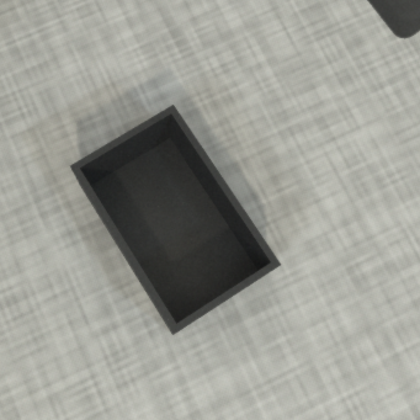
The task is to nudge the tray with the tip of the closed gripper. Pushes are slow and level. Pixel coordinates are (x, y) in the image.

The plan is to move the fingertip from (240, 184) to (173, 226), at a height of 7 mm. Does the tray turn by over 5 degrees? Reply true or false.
false
